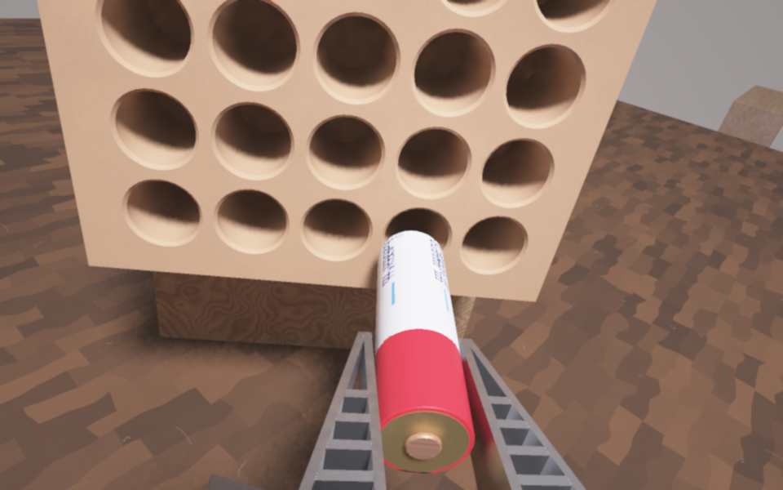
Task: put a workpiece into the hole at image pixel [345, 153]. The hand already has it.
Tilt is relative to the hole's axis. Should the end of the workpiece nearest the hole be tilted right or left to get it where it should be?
left
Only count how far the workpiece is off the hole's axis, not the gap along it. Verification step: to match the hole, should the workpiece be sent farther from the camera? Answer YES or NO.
NO
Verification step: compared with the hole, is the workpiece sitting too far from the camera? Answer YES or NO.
YES
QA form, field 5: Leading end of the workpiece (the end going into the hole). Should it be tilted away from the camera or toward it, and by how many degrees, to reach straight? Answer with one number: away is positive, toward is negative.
-2.2°
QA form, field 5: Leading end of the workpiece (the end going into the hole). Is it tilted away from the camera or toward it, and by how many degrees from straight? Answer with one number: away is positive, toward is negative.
2.2°
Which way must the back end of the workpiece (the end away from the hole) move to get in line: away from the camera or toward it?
Away from the camera
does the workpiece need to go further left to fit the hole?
yes
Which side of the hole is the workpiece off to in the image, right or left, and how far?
Right, 15.9 mm
